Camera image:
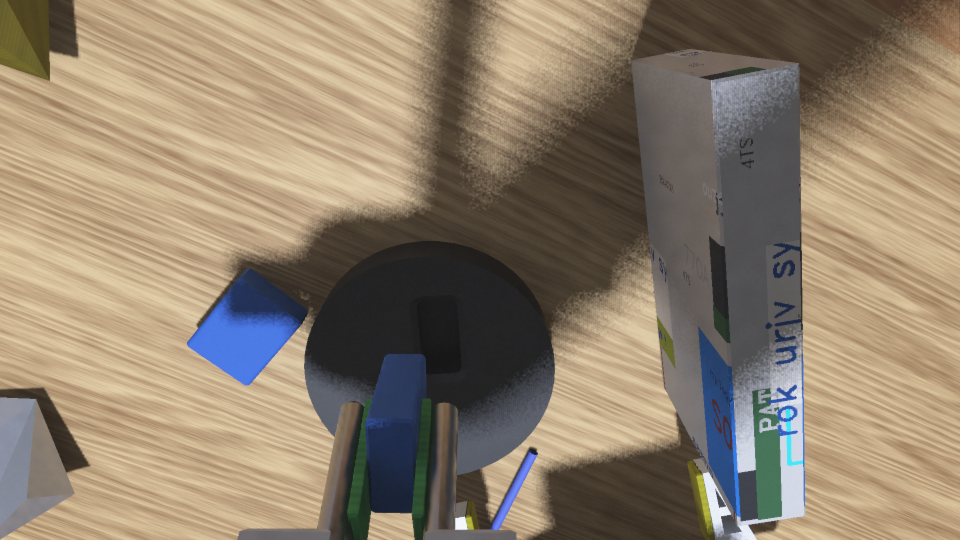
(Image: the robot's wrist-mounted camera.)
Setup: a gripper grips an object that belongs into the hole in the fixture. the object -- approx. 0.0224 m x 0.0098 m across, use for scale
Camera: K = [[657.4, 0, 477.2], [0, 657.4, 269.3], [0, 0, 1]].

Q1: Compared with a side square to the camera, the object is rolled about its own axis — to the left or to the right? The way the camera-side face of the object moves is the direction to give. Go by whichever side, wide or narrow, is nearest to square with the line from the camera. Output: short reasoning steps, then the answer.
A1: Across its leading end, its midline runs from (388, 394) to (424, 395)
Square to the camera, that would run from (388, 391) to (424, 398)
So it's rolled about 12° to the left
Answer: Left

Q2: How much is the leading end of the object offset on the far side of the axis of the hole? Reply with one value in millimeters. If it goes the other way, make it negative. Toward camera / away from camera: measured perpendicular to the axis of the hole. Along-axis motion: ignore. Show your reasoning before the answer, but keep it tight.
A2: Leading end at (406, 394), hole at (439, 340)
Gap along the axis ≈ 34.9 mm
Pushed straight in, it lands at (417, 330)
Its miss has a component of 7.1 px nearer to the camera
Scale that way ≈ 3.09 px/mm
Offset = 7.1 / 3.09 = 2.3 mm
Answer: -2.3

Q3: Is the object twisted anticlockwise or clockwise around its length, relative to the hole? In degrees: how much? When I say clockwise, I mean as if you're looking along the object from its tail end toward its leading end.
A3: Clockwise, 4°
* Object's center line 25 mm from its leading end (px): (393, 457)
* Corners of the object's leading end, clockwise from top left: (386, 355), (423, 355), (425, 433), (390, 432)
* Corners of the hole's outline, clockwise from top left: (415, 303), (456, 300), (462, 375), (422, 378)
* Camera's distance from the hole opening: 19.3 cm
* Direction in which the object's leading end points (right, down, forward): [0.00, -0.33, 0.94]
